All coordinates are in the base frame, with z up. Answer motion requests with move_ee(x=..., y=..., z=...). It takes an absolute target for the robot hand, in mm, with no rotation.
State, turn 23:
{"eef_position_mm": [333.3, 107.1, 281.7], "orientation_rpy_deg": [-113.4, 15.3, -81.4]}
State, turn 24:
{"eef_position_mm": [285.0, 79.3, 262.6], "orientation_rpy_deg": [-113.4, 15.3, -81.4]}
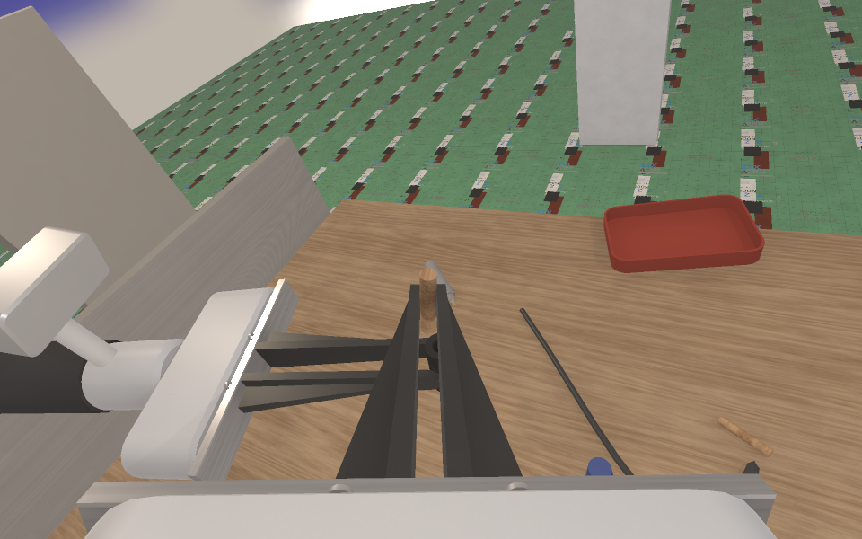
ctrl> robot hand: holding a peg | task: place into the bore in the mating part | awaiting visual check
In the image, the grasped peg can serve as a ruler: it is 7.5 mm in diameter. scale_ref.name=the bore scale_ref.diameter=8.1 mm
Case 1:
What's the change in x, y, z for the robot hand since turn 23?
[-48.3, -27.8, -19.1]
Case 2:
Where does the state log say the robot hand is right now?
[285.0, 79.3, 262.6]
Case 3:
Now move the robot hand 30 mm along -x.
move_ee(x=255.0, y=79.3, z=262.6)
